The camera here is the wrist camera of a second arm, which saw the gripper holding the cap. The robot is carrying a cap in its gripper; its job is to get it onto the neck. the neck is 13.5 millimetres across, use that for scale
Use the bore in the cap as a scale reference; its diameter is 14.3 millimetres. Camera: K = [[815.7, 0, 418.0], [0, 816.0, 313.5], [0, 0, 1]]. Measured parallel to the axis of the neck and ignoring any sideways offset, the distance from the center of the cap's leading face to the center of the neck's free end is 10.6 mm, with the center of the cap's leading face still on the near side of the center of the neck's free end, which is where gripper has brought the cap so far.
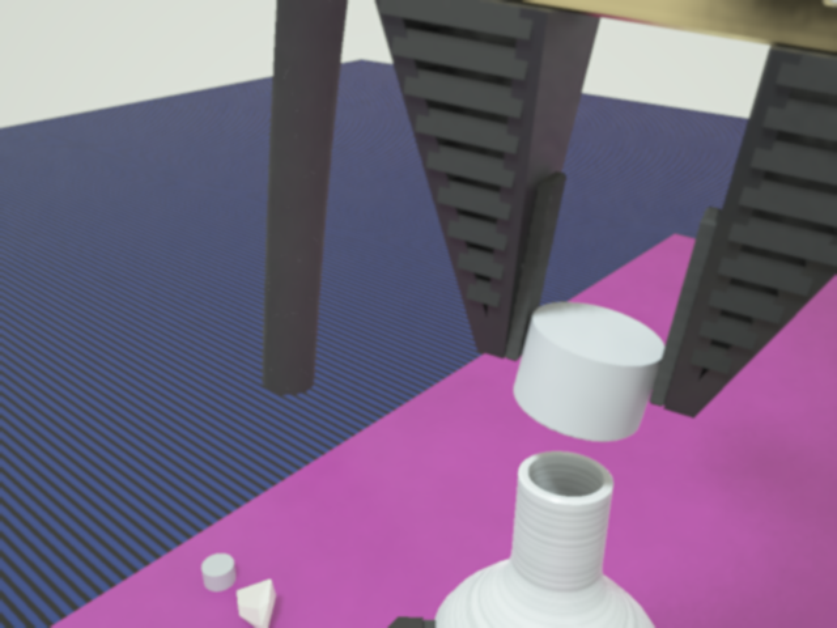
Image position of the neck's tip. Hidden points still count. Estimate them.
[565, 475]
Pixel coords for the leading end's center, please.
[575, 405]
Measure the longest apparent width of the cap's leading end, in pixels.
130 px
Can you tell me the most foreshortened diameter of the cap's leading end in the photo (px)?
61 px
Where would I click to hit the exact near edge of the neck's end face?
[562, 501]
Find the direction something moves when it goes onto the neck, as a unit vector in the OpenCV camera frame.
[-0.03, 0.93, 0.37]
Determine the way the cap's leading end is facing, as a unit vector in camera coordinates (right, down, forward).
[-0.17, 0.89, 0.42]
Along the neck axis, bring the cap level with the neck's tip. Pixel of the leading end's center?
[568, 469]
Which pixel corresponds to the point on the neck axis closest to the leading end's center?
[572, 410]
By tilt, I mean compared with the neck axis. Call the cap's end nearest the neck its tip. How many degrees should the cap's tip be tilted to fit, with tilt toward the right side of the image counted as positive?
9°
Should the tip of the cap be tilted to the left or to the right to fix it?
The tip should be tilted to the right.
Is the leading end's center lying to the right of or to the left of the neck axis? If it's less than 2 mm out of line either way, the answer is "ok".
ok
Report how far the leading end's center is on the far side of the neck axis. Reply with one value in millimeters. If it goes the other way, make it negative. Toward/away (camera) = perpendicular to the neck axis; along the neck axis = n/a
1.7
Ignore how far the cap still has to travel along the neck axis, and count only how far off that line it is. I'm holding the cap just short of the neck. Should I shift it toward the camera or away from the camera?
I should shift it toward the camera.
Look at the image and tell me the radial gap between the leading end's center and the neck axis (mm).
1.7 mm
